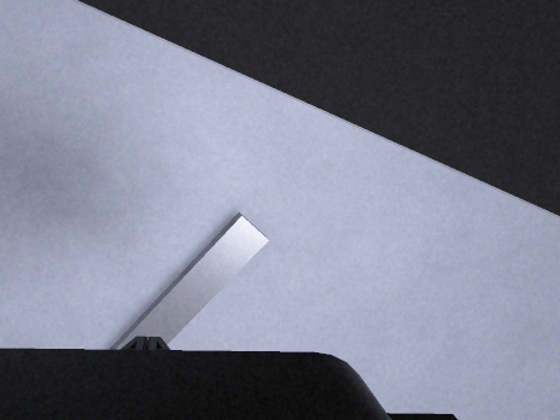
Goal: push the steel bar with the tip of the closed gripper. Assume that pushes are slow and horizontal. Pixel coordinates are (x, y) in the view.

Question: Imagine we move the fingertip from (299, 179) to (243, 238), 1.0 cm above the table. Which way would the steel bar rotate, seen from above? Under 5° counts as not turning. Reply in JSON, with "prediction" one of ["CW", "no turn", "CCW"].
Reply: {"prediction": "no turn"}
